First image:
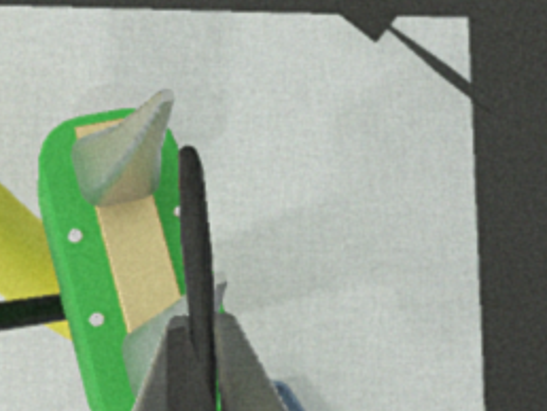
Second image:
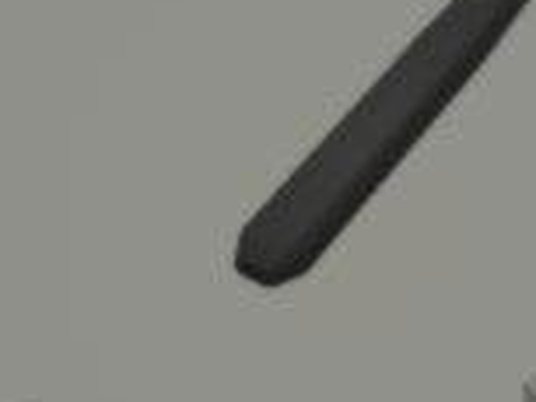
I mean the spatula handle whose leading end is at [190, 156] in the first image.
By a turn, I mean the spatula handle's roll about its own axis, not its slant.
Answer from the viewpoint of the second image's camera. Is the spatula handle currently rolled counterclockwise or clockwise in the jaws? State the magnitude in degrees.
14 degrees clockwise
